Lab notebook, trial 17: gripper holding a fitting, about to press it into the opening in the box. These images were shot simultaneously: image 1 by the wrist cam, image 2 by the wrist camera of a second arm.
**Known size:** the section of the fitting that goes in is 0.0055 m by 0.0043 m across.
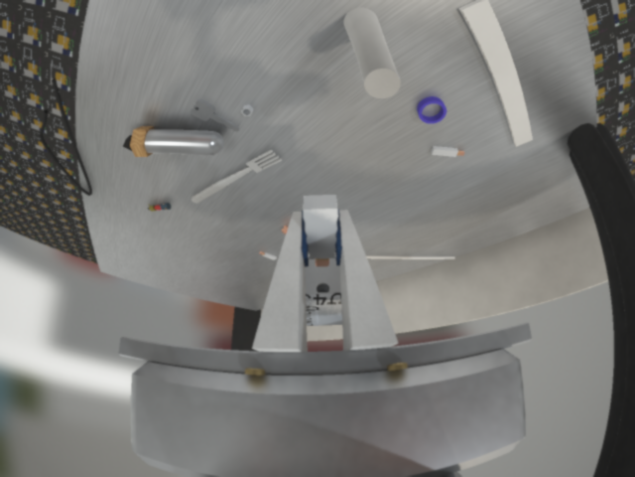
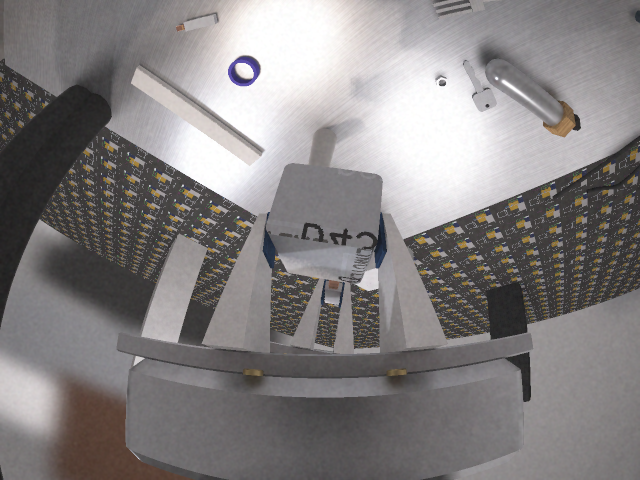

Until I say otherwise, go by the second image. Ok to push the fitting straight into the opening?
No. Swing the fitting's back end 4° away from the camera, pivoting on its tip. Then guide it straight in.
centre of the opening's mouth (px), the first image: [323, 288]
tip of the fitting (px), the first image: [322, 263]
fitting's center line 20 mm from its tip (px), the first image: [321, 237]
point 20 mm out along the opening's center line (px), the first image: [322, 269]
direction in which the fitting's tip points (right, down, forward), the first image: [0.01, 0.48, 0.88]
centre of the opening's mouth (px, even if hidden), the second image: [335, 264]
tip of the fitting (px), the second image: [334, 280]
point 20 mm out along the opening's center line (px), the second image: [334, 277]
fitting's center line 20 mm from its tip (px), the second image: [333, 291]
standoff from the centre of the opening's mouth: 25.7 mm
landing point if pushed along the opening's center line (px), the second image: [335, 264]
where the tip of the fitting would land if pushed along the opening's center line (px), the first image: [323, 288]
